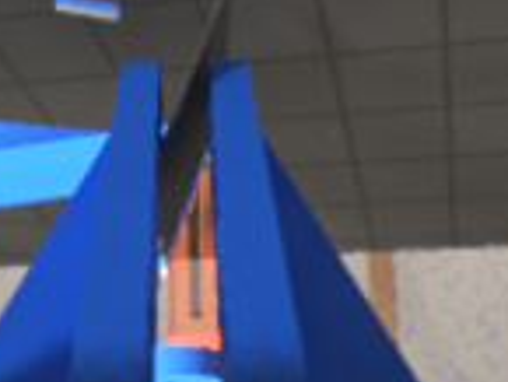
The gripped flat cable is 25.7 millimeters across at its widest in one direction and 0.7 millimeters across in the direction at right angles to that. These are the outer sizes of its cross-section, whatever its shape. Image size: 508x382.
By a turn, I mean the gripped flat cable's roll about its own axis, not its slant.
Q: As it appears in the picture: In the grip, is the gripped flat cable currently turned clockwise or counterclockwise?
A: clockwise
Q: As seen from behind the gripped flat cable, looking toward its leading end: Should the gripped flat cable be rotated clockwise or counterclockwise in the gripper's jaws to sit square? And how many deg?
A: counterclockwise, 20°
